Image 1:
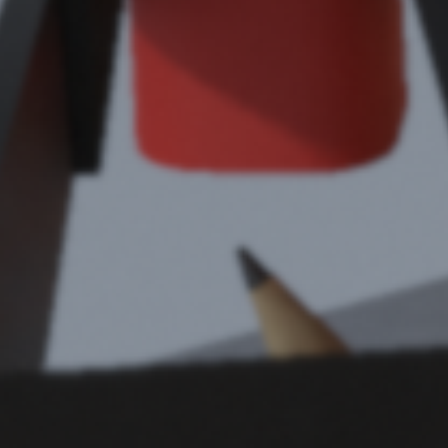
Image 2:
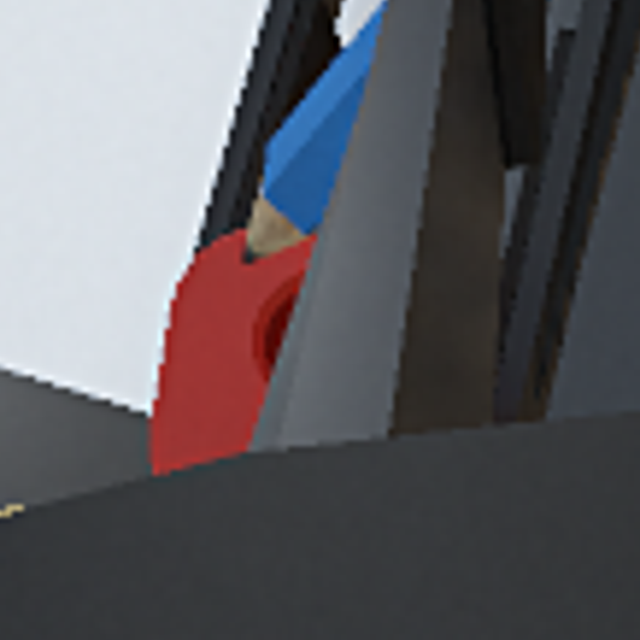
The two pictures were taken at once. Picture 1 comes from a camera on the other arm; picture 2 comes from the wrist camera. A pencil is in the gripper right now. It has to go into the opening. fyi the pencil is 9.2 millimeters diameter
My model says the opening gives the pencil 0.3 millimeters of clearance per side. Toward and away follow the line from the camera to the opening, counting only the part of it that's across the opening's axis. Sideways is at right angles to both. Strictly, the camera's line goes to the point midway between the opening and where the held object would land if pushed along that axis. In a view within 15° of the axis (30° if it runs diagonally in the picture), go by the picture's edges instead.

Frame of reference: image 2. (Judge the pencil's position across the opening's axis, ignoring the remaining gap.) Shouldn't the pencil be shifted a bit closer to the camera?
Yes
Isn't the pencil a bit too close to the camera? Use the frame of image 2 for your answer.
No
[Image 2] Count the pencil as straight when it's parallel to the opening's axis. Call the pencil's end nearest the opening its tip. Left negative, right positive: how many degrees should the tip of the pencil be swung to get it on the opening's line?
30°
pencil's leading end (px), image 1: (238, 248)
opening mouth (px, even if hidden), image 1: (289, 135)
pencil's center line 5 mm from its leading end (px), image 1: (270, 297)
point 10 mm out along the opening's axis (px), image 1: (295, 246)
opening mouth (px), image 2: (318, 332)
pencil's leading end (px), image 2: (246, 258)
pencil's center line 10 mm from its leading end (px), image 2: (292, 204)
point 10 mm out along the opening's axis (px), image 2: (298, 278)
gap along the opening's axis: 9 mm
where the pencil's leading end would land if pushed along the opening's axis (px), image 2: (267, 310)
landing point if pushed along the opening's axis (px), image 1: (233, 142)
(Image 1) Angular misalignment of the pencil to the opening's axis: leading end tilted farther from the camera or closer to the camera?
farther
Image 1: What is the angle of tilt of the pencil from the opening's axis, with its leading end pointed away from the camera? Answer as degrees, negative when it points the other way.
10
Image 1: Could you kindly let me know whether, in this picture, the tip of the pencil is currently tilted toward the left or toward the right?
The tip is tilted toward the left.
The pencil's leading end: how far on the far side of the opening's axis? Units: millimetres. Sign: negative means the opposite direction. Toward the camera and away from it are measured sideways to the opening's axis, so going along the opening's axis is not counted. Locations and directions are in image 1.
-1
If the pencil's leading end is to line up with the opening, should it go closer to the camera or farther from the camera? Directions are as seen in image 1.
farther
